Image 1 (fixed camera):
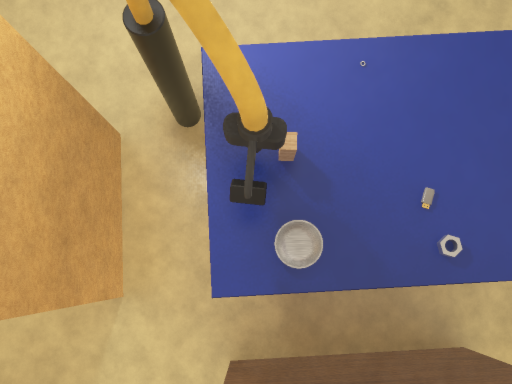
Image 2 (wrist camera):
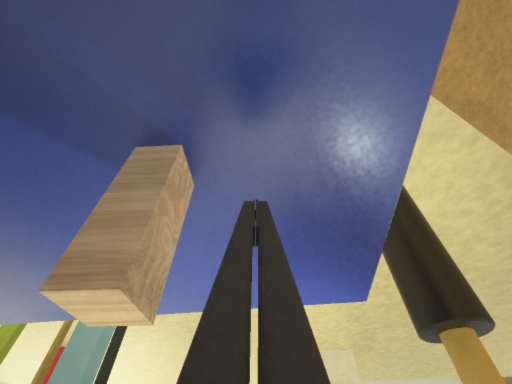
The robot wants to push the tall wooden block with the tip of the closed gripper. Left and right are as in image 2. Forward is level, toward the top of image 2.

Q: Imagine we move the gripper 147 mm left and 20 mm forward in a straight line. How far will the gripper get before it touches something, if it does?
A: About 33 mm
